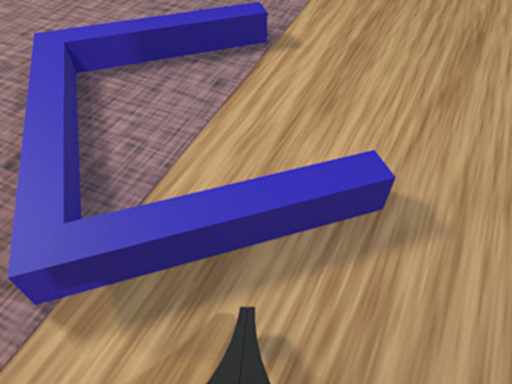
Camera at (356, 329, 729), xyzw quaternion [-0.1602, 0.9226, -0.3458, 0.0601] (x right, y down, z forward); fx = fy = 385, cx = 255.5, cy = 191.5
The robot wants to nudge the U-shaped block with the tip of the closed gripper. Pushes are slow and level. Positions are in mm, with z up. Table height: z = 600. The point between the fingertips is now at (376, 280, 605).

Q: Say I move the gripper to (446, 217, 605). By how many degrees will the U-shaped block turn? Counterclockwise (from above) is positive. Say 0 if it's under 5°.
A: 0
